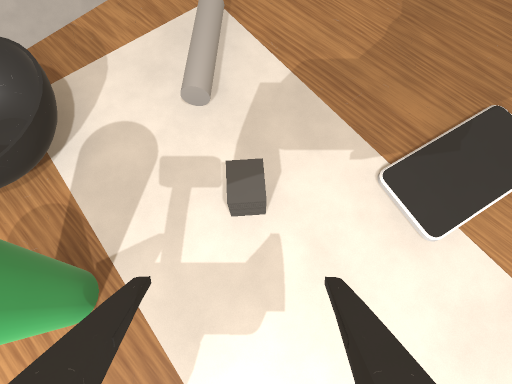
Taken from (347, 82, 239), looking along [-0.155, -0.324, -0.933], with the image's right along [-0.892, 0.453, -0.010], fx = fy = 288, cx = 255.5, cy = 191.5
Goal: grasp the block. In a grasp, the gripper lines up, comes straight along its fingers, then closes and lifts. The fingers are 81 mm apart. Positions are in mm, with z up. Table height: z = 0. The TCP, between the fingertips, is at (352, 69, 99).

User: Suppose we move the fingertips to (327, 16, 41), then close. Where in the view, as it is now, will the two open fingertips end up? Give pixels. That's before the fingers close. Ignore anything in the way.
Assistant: (187, 202) and (298, 202)

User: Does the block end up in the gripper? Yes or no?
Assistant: No
